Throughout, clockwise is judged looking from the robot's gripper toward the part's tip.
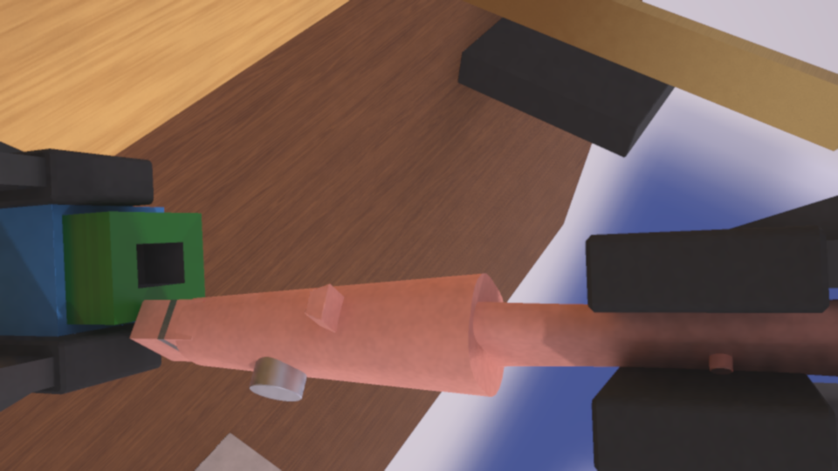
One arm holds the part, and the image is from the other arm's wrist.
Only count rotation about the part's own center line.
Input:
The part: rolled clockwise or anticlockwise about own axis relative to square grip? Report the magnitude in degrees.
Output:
28° clockwise
